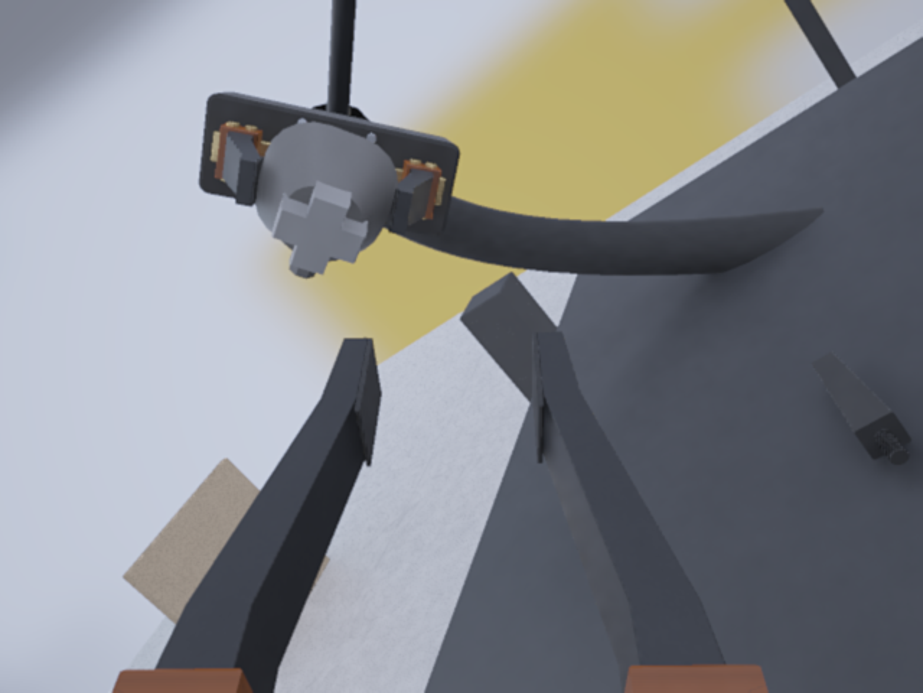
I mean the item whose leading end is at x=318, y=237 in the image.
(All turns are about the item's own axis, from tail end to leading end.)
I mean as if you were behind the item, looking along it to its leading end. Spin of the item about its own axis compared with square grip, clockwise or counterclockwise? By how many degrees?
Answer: Counterclockwise, 9.5°
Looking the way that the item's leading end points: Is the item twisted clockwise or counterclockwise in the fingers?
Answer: Counterclockwise
